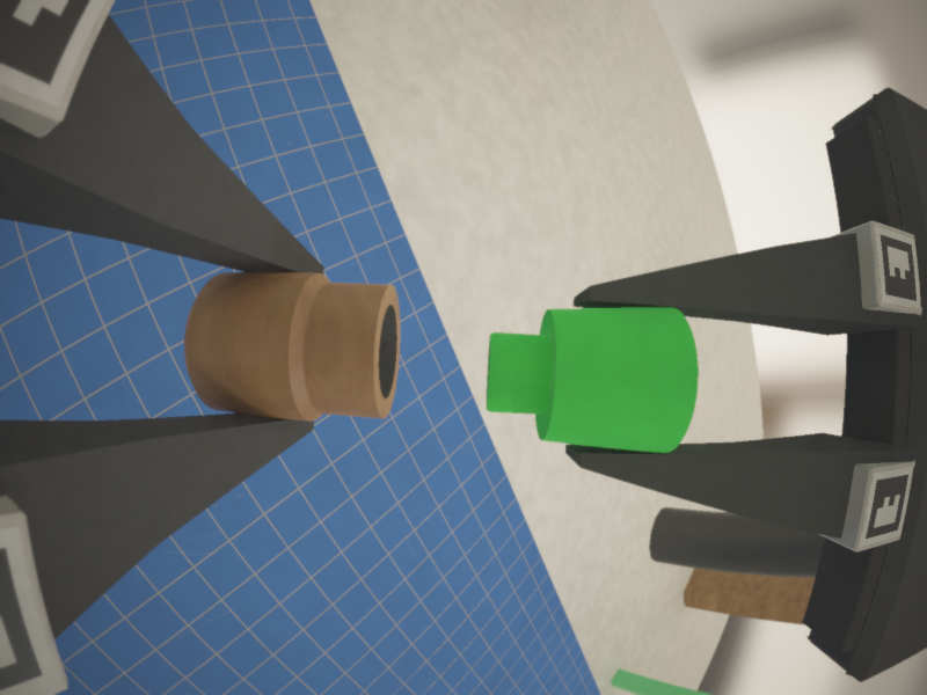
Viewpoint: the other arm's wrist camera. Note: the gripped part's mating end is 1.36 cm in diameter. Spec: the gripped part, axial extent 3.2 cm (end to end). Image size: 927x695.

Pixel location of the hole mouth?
[388, 351]
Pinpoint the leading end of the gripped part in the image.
[488, 372]
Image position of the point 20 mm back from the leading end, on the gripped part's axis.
[602, 377]
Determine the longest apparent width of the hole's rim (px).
95
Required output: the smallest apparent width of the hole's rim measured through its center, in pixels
18
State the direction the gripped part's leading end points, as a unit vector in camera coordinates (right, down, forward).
[-1.00, -0.05, 0.02]
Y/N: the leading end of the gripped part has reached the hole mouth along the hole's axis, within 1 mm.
No
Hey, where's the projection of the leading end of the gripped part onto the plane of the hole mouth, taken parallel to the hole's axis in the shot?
[391, 366]
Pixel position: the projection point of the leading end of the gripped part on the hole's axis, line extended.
[489, 357]
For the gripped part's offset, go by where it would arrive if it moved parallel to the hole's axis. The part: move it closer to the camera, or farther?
Closer
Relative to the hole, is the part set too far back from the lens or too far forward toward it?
Too far back from the lens, 3.7 mm.
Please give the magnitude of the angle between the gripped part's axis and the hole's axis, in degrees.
0.2
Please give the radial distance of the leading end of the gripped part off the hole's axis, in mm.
4.4
